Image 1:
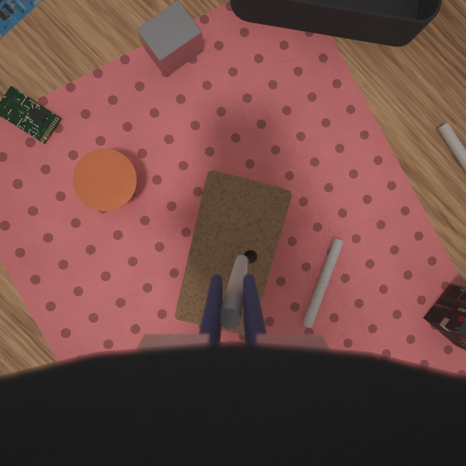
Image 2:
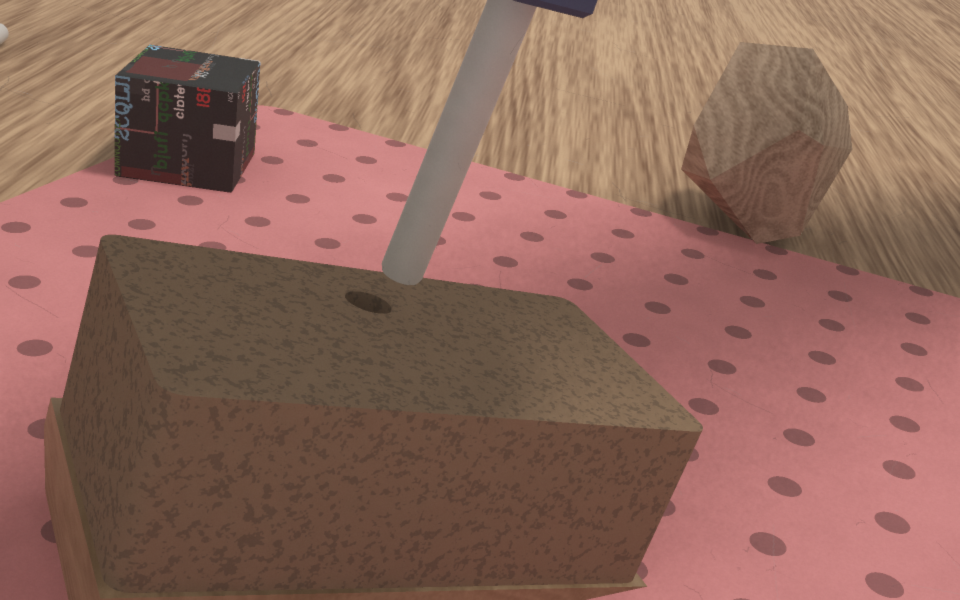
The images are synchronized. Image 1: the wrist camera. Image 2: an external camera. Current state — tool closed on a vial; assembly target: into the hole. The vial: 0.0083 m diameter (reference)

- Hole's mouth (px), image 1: (250, 256)
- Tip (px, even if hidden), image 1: (241, 260)
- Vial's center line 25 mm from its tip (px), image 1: (239, 272)
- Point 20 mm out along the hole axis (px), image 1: (252, 265)
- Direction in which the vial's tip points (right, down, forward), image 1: [0.09, -0.18, 0.98]
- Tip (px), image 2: (400, 274)
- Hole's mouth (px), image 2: (368, 301)
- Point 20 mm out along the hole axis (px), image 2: (399, 208)
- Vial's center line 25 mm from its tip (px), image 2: (448, 158)
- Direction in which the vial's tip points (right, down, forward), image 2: [-0.38, 0.83, 0.40]
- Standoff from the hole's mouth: 0.009 m
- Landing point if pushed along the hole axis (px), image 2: (386, 316)
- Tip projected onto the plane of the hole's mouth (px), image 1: (241, 256)
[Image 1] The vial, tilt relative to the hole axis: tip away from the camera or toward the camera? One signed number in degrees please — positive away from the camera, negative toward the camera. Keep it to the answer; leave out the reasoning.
+1
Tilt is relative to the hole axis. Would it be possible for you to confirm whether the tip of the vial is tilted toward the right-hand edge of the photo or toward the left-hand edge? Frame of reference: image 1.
It is tilted toward the right-hand edge.
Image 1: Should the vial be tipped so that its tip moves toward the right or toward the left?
Its tip should move toward the left.
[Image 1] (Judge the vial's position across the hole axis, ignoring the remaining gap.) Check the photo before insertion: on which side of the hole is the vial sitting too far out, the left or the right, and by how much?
The left, 6 mm
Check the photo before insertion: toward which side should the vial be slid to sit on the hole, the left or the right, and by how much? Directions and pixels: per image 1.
The right, 6 mm
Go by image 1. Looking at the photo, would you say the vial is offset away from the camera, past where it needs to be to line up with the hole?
No
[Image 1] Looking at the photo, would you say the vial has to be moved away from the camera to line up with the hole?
Yes
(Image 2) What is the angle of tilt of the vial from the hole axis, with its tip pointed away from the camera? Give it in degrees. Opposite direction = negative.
+4
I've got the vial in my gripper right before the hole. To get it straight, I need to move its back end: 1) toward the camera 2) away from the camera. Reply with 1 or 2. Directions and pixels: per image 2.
2
